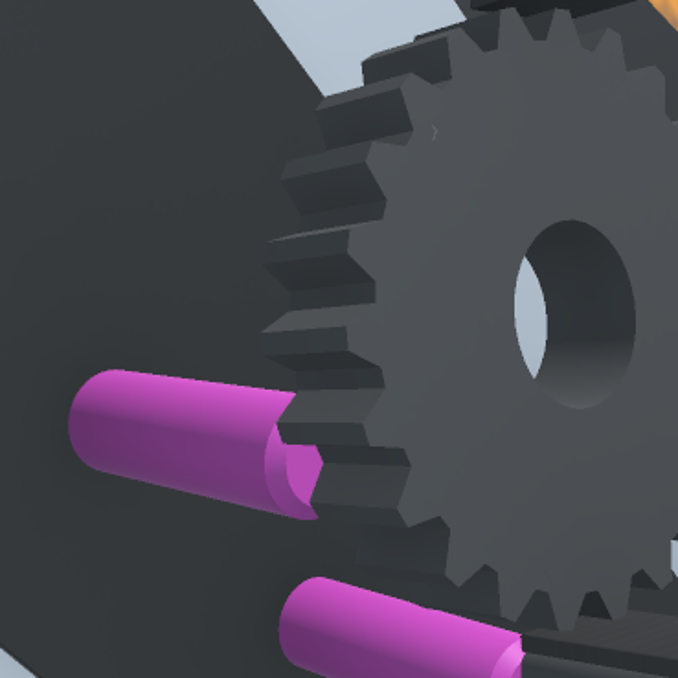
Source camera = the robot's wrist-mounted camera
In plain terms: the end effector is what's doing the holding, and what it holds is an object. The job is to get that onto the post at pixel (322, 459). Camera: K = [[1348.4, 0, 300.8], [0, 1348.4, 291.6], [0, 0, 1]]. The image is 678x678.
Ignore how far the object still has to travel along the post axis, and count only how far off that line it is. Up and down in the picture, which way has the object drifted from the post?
Up

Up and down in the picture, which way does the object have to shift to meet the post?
Down

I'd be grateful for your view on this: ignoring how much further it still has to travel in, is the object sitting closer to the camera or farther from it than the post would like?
closer

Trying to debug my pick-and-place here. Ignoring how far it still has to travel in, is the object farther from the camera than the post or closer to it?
Closer

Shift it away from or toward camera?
Away

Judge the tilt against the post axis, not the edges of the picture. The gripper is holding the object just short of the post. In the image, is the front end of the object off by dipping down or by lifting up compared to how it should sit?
down
